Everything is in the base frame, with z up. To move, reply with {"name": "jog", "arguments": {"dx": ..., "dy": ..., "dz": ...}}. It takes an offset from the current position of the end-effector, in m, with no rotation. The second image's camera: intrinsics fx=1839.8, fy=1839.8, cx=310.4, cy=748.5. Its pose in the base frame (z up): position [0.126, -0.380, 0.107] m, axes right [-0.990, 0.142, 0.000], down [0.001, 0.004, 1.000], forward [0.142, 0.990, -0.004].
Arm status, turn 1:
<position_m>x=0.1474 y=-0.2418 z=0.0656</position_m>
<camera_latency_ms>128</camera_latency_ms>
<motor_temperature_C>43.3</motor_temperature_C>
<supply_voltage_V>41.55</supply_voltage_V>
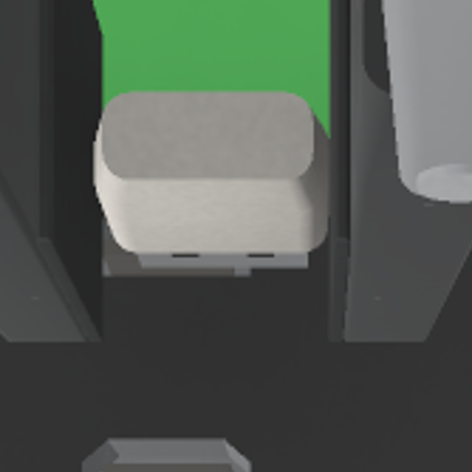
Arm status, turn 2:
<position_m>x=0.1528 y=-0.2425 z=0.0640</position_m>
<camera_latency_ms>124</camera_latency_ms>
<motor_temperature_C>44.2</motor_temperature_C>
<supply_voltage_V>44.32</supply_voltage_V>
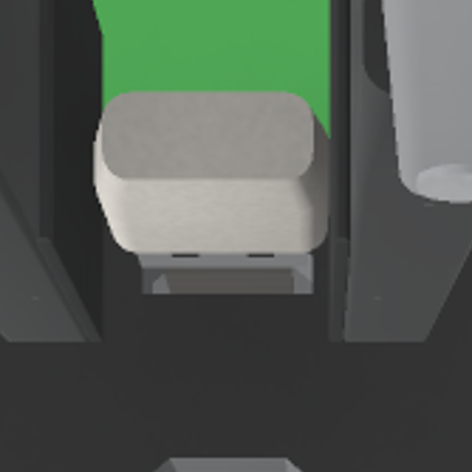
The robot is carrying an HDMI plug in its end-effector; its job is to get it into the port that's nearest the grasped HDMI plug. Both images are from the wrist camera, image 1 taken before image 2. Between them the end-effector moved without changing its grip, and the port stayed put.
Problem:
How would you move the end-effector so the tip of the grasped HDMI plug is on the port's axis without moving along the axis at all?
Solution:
{"name": "jog", "arguments": {"dx": 0.0001, "dy": 0.0000, "dz": 0.0003}}
